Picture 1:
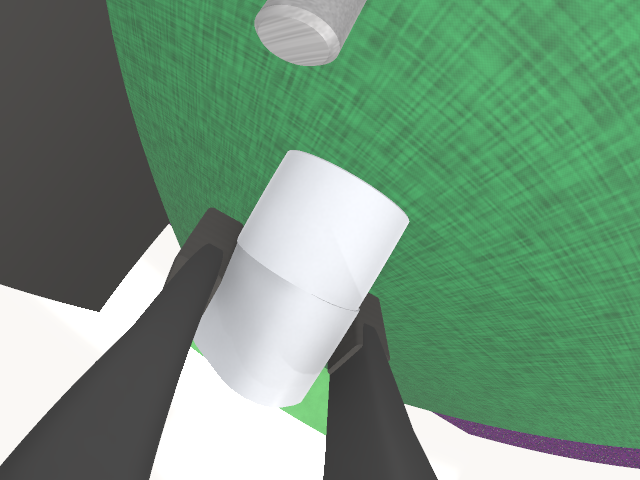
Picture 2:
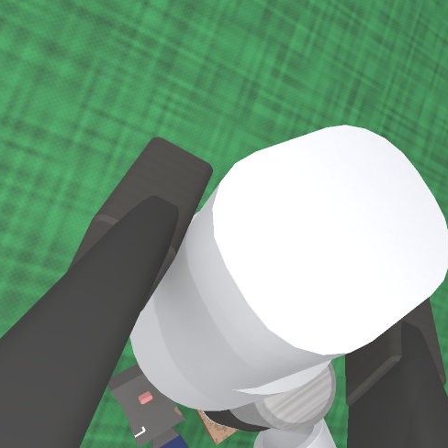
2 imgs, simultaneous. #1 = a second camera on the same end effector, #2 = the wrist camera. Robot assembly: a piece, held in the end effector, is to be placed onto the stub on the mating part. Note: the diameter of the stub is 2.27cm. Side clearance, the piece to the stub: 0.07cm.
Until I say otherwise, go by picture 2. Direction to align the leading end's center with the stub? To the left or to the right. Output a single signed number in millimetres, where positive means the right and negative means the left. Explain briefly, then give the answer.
Leading end at [217, 323], stub at [297, 383]
Gap along the axis ≈ 27.6 mm
Pushed straight on, it lands at [201, 338]
Its miss has a component of 98.7 px to the left
Scale that way ≈ 3.98 px/mm
Offset = 98.7 / 3.98 = 24.8 mm
Answer: 24.8
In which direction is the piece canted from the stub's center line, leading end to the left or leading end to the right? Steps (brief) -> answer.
Leading end at [217, 323]
50 mm back along its center line: [347, 226]
If it were straight, that would be at [282, 263]
The difference has a component of 67.0 px to the right
At about 8.14 px/mm, that's 67.0 / 8.14 = 8.2 mm
Its rear end leans asin(8.2 / 50) = 9° that way, so its leading end points to the left
Answer: left
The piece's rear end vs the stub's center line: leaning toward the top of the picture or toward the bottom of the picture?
up
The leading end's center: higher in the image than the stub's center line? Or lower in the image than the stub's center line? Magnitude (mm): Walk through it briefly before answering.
Leading end at [217, 323], stub at [297, 383]
Gap along the axis ≈ 27.6 mm
Pushed straight on, it lands at [201, 338]
Its miss has a component of 42.5 px toward the top of the picture
Scale that way ≈ 4.15 px/mm
Offset = 42.5 / 4.15 = 10.2 mm
Answer: 10.2 mm higher
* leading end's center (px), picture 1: [348, 186]
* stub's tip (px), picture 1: [292, 42]
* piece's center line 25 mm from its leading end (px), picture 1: [295, 278]
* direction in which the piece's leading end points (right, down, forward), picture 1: [0.50, -0.86, -0.06]
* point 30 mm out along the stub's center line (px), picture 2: [338, 379]
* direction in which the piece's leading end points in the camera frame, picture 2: [-0.50, 0.40, 0.77]
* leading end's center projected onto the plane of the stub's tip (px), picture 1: [384, 94]
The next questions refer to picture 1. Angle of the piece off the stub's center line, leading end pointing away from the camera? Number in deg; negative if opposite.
-8
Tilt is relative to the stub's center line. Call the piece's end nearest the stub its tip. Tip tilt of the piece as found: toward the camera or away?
As found, the tip is tilted 8° toward the camera.
